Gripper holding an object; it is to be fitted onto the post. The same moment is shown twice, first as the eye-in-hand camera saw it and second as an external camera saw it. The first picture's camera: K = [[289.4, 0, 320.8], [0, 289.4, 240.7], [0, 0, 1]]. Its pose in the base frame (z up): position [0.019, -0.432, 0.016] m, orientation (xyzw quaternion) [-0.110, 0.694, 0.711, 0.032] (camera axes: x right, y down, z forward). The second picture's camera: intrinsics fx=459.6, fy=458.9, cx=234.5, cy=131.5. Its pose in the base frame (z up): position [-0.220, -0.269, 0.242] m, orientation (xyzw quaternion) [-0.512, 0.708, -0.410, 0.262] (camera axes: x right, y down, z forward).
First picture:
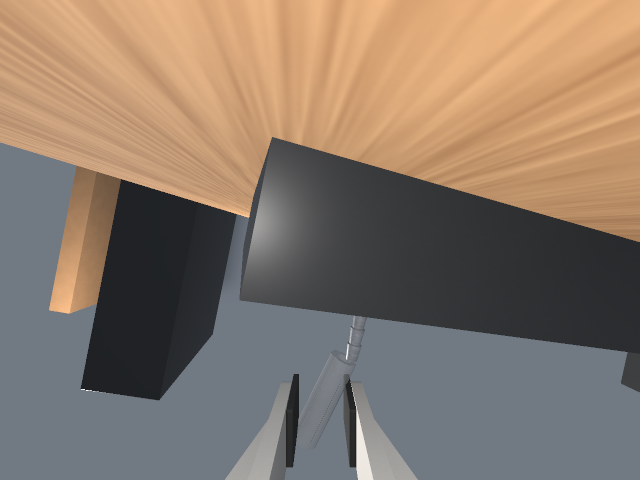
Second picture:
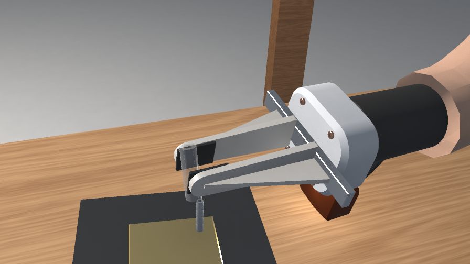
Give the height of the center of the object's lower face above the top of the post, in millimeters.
1.3
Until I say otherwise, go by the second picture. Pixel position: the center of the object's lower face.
(193, 198)
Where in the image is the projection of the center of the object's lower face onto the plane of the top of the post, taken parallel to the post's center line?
(193, 199)
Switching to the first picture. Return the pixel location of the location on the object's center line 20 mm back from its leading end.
(320, 405)
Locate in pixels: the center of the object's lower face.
(343, 358)
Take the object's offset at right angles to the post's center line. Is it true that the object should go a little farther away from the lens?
No
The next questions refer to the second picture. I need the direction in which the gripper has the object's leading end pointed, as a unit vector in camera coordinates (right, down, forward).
[0.08, 0.94, 0.33]
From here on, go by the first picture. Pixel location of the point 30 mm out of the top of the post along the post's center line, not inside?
(334, 439)
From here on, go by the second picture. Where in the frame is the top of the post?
(199, 200)
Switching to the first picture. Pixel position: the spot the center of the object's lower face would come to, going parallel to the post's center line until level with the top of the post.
(344, 354)
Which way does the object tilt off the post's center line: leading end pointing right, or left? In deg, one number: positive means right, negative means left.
14
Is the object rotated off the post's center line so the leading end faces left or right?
right
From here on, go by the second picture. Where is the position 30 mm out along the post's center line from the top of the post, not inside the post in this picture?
(200, 160)
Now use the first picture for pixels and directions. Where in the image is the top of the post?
(351, 359)
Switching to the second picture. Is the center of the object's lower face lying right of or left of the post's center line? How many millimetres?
3.7 mm left
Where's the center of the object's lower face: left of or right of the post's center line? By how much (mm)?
3.7 mm left
